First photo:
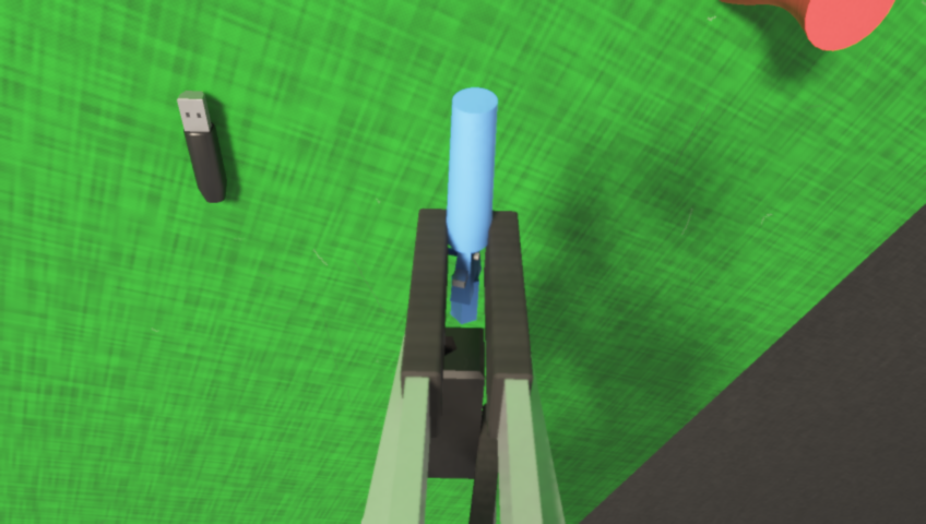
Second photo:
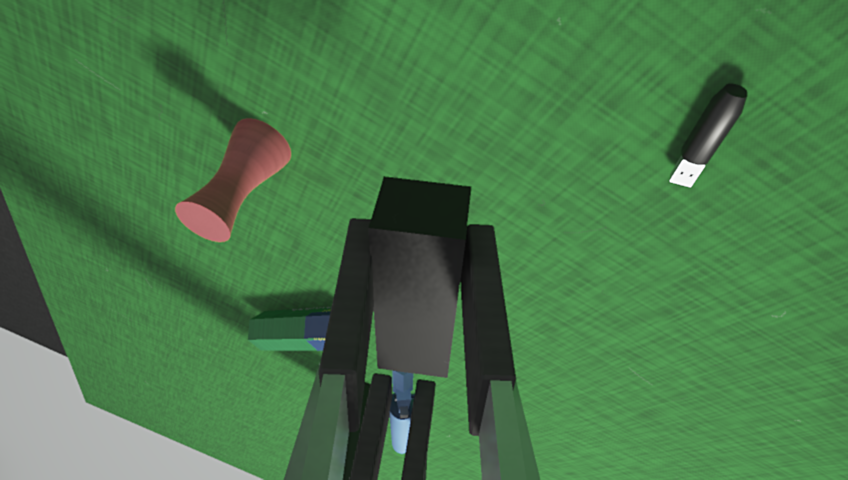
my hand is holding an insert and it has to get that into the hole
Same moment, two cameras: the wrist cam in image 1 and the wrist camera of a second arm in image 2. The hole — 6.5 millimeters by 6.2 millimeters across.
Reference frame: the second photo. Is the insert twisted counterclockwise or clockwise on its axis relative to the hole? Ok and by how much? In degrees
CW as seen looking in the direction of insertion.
clockwise, 14 degrees
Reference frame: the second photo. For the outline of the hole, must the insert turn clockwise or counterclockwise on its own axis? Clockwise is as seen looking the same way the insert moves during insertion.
counterclockwise
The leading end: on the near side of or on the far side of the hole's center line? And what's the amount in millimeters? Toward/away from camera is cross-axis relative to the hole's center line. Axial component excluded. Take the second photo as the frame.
far side, 1 mm
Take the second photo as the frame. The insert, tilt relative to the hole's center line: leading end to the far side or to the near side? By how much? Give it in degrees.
0 degrees
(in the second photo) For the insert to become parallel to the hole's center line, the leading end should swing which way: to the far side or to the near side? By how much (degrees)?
0 degrees
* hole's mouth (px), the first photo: x=443, y=345
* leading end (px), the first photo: x=464, y=314
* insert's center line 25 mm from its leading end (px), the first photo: x=468, y=230
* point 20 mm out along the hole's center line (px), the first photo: x=443, y=287
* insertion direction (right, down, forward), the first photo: [-0.04, 0.71, 0.70]
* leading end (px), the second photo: x=402, y=366
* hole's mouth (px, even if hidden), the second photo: x=420, y=347
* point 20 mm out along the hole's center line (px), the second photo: x=418, y=384
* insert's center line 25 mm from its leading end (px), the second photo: x=402, y=406
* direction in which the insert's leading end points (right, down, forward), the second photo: [0.05, -0.68, -0.73]
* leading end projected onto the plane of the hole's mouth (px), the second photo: x=402, y=344
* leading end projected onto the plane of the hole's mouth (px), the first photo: x=463, y=345
